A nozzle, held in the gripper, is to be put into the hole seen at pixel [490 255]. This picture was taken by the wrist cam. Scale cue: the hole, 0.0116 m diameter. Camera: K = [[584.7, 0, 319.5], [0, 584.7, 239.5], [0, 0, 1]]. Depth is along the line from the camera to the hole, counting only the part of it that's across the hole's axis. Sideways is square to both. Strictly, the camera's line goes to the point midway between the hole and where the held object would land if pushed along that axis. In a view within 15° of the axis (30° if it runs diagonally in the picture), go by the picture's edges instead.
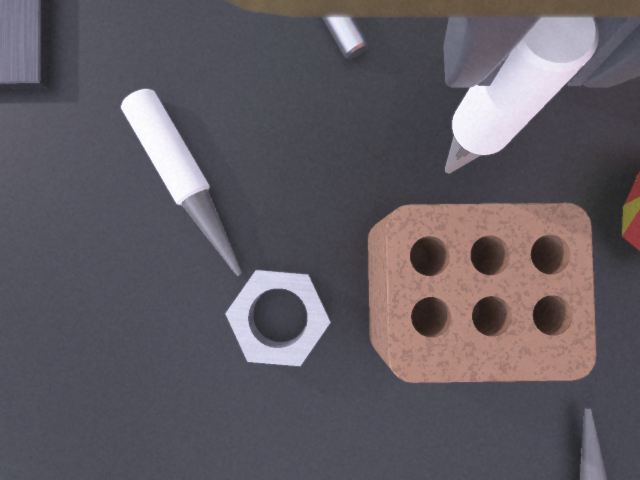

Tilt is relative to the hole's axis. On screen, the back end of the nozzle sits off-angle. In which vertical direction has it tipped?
Up
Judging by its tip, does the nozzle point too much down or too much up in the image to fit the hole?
down
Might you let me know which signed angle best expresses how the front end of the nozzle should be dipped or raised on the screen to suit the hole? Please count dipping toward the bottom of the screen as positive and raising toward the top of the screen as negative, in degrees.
-6°
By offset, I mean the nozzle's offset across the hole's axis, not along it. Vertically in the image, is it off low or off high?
High
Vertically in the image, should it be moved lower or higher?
Lower
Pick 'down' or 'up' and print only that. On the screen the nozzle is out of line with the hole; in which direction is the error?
up
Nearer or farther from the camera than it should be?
nearer
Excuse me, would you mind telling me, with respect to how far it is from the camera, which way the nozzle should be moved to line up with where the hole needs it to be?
Farther from the camera
